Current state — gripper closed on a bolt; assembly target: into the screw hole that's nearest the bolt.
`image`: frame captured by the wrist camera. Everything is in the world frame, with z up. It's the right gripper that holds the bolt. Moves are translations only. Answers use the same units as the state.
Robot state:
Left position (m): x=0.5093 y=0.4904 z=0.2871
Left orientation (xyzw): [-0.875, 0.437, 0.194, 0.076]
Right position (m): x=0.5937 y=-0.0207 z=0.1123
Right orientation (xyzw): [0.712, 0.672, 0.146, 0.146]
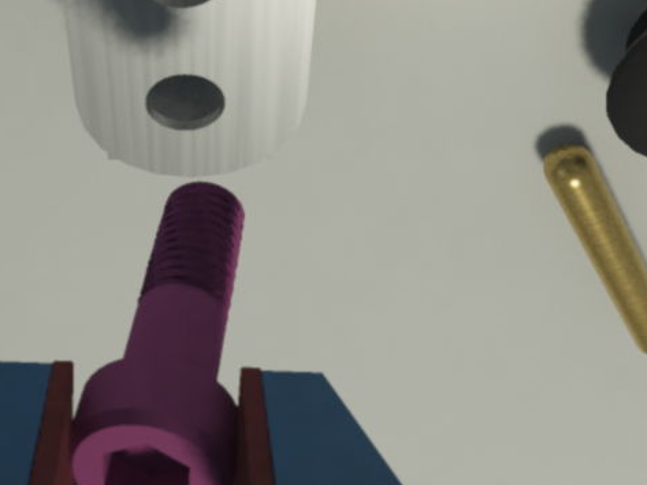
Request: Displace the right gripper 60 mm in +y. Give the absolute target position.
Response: x=0.5937 y=0.0393 z=0.1123
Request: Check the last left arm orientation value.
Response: [-0.875, 0.437, 0.194, 0.076]
